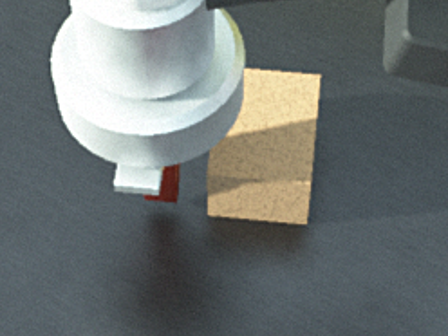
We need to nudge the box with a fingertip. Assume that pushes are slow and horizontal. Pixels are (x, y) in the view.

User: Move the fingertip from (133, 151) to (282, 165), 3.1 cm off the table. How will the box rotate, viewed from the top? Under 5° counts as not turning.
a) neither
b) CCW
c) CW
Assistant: b

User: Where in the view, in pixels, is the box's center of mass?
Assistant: (264, 145)
